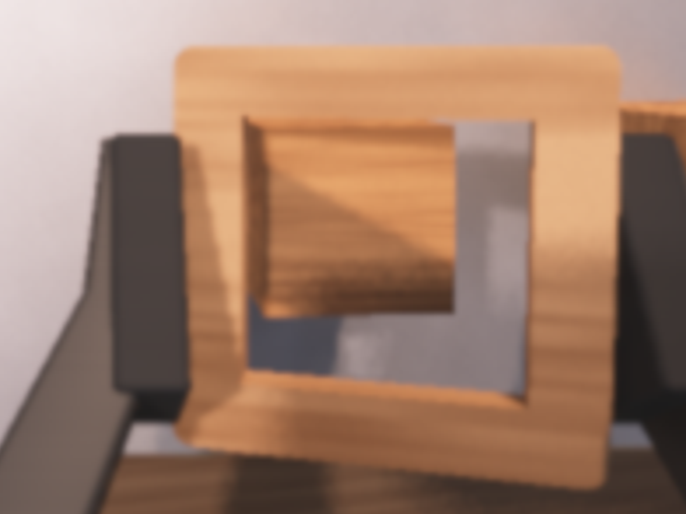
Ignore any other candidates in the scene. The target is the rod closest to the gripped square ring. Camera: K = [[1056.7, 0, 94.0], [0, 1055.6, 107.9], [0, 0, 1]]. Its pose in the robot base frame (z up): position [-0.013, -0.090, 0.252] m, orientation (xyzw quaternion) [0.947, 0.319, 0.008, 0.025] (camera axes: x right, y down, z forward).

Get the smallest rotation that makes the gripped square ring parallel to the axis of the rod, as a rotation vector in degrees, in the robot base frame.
[-10, 13, 0]

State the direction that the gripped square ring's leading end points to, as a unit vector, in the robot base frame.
[0.22, 0.18, -0.96]

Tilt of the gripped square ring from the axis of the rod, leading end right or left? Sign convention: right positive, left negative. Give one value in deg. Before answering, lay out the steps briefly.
Leading end at (382, 250)
10 mm back along its center line: (380, 267)
If it were straight, that would be at (407, 267)
The difference has a component of 26.5 px left
At about 9.42 px/mm, that's 26.5 / 9.42 = 2.8 mm
Its back end leans asin(2.8 / 10) = 16° that way, so its leading end points right
Final answer: +16

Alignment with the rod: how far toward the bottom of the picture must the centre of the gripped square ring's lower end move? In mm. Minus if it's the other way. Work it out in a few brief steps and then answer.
Leading end at (382, 250), rod at (359, 221)
Gap along the axis ≈ 11.2 mm
Pushed straight on, it lands at (358, 233)
Its miss has a component of 12.1 px toward the bottom of the picture
Scale that way ≈ 7.87 px/mm
Offset = 12.1 / 7.87 = 1.5 mm
Final answer: -1.5

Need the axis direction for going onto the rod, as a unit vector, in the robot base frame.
[0.00, 0.00, -1.00]
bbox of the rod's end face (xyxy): [263, 125, 455, 317]
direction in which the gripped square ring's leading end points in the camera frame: [0.28, -0.06, 0.96]
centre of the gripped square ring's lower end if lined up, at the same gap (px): (383, 236)
